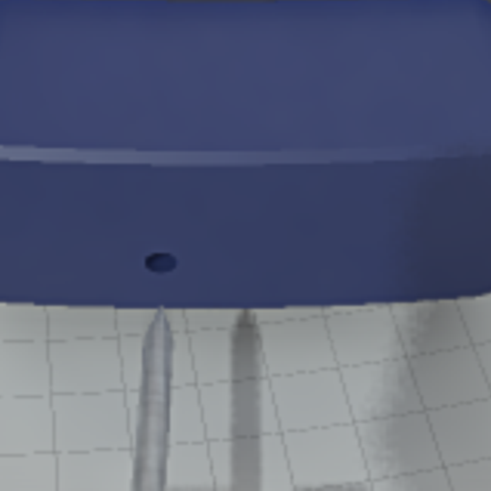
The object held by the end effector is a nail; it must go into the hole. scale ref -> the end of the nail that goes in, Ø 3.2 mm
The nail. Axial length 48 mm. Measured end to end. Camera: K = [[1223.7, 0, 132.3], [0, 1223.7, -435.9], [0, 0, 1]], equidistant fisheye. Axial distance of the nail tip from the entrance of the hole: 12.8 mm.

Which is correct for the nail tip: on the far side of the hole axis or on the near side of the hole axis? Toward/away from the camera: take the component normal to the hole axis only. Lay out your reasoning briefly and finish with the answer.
Tip at [161, 307], hole at [160, 262]
Gap along the axis ≈ 12.8 mm
Pushed straight in, it lands at [162, 223]
Its miss has a component of 38.9 px to the near side
Scale that way ≈ 5.4 px/mm
Offset = 38.9 / 5.4 = 7.2 mm
=> near side
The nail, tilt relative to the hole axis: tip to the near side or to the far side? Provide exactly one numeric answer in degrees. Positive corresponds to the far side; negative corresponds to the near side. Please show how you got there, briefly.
If it were straight, the nail would be seen about 52° from end-on
It's seen about 51° from end-on
Its back end leans 52 - 51 = 1° to the near side, so its tip points to the far side
=> +1
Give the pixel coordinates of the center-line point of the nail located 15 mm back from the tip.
[153, 417]
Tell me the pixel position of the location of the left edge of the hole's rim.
[144, 262]
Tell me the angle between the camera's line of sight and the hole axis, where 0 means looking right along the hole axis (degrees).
50°
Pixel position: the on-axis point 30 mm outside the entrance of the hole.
[157, 471]
